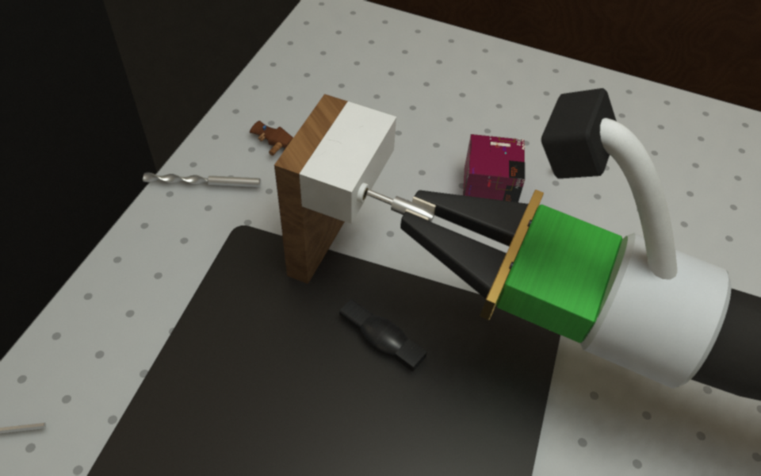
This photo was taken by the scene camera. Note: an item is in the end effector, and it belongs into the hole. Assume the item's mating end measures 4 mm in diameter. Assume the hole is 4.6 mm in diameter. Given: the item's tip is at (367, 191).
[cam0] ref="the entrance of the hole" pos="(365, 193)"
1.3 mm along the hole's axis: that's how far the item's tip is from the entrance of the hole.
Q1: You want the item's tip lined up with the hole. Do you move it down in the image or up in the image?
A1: Down

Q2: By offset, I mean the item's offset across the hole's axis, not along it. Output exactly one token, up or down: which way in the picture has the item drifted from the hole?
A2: up

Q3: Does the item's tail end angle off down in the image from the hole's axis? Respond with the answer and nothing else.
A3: Yes

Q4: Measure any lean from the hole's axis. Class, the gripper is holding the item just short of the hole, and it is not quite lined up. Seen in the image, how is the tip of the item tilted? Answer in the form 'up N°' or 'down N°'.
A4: up 3.4°

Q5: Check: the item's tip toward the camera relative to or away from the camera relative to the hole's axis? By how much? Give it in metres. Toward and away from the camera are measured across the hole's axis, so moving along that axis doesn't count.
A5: Hard to tell from this view: probably between 0.004 m toward and 0.007 m away. A closer look or another angle would help.
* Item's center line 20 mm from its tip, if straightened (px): (397, 202)
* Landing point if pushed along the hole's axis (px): (365, 191)
